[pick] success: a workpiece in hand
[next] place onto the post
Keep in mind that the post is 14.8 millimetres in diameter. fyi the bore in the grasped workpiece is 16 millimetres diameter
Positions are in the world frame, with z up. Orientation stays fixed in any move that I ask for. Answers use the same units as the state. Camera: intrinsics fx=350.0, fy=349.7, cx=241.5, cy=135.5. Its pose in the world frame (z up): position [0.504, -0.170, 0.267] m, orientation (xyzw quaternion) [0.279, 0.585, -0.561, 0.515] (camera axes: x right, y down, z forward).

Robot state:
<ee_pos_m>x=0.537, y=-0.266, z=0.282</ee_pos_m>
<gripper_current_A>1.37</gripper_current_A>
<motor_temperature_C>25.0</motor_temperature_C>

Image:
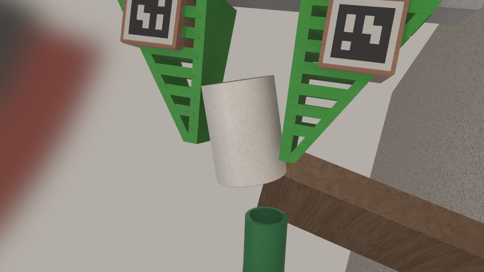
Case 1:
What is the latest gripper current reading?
1.37 A

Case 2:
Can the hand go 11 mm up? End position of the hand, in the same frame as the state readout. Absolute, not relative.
x=0.537, y=-0.266, z=0.293
